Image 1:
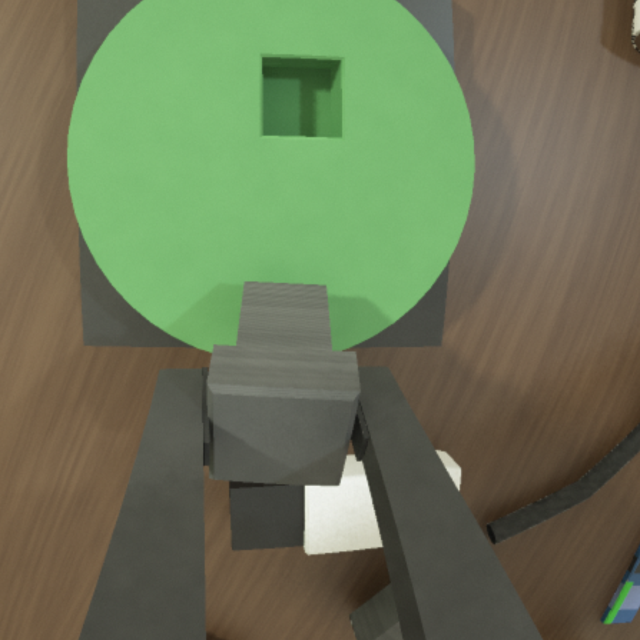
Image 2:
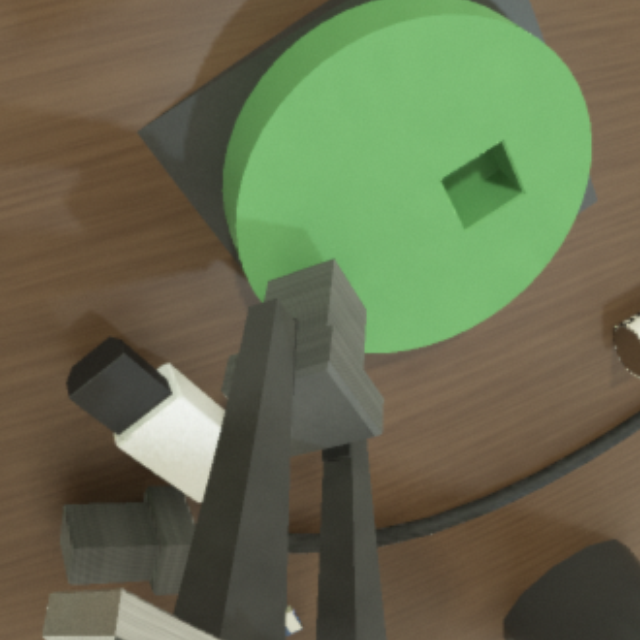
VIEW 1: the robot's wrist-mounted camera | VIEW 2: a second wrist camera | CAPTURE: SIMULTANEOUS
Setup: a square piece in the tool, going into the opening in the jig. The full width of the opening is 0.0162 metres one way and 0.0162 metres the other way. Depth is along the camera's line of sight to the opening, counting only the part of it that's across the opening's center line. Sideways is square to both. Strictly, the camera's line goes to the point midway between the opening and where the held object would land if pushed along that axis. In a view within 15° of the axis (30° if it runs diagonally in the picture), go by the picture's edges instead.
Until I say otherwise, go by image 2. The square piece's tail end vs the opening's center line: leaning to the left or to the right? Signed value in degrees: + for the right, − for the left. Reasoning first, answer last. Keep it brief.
Tip at [318, 294]
30 mm back along its center line: [304, 400]
If it were straight, that would be at [364, 388]
The difference has a component of 55.4 px to the left
At about 5.26 px/mm, that's 55.4 / 5.26 = 10.5 mm
Its tail end leans asin(10.5 / 30) = 20° that way, so its tip points to the right
Answer: -20

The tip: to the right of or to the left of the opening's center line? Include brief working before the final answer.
Tip at [318, 294], opening at [483, 187]
Gap along the axis ≈ 5.2 mm
Pushed straight in, it lands at [311, 280]
Its miss has a component of 195.6 px to the left
Scale that way ≈ 4.52 px/mm
Offset = 195.6 / 4.52 = 43.3 mm
Answer: left
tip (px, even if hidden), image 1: [283, 315]
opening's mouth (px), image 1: [303, 96]
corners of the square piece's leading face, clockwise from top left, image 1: [246, 282], [323, 285], [317, 346], [245, 342]
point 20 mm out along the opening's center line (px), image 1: [320, 82]
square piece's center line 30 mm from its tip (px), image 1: [279, 424]
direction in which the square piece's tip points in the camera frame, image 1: [0.14, -0.55, 0.82]
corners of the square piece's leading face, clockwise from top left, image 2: [271, 280], [333, 259], [364, 307], [303, 326]
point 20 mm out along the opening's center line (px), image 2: [527, 234]
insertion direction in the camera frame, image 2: [-0.30, -0.50, 0.81]
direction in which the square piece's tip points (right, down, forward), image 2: [0.07, -0.58, 0.81]
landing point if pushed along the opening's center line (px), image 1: [280, 308]

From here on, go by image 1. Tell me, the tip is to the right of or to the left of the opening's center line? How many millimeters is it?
left, 3.8 mm

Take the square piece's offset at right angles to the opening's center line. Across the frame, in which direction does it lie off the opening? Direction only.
left

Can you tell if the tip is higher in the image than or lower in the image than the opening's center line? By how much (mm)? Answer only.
lower, 43.6 mm

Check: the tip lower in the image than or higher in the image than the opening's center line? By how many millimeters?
lower, 43.6 mm
